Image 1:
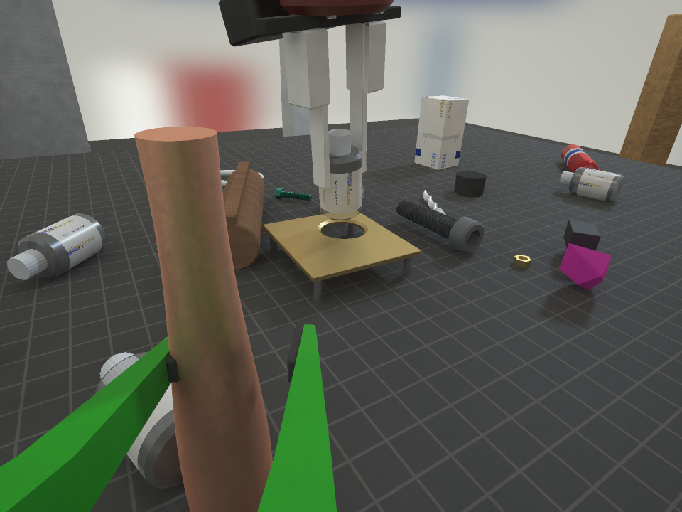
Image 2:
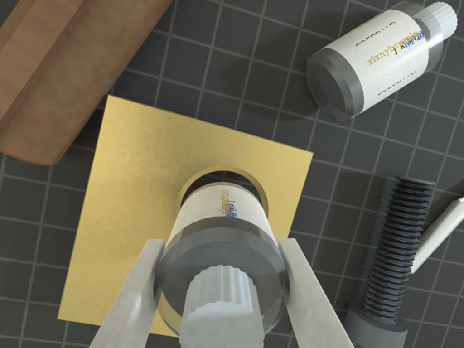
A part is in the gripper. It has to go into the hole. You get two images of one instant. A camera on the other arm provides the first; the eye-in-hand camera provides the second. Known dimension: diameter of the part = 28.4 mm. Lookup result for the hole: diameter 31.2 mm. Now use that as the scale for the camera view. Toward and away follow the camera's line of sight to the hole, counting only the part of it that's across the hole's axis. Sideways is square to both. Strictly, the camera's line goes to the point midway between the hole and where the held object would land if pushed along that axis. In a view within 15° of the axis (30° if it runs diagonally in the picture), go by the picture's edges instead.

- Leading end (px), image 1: (341,211)

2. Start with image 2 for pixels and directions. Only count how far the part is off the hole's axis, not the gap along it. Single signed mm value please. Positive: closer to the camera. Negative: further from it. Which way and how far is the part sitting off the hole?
1.1

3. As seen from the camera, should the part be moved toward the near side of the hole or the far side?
far
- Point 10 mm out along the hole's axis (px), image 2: (226,220)
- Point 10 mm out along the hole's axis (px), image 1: (343,214)

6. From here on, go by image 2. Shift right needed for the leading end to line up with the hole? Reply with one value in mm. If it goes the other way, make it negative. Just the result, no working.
1.7

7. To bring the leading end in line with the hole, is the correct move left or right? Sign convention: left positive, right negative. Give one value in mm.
-1.7
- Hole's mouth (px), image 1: (342,228)
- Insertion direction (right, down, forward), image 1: [-0.03, 0.89, 0.46]
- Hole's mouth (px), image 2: (222,212)
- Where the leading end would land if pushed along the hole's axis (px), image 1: (340,228)

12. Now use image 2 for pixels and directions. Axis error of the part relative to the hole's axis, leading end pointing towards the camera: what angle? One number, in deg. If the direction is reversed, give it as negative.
0
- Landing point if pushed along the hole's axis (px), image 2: (217,212)
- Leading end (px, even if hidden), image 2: (221,222)
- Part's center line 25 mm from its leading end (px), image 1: (340,177)

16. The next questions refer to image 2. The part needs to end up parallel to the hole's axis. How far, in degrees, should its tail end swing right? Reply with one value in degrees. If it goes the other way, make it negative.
8

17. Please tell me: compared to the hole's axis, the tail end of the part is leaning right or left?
Left
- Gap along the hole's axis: 12.9 mm

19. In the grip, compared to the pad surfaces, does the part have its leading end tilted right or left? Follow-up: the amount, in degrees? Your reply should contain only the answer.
0 degrees

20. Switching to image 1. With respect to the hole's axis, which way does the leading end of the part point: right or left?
Right

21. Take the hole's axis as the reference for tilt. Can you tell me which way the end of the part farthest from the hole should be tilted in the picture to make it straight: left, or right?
Right
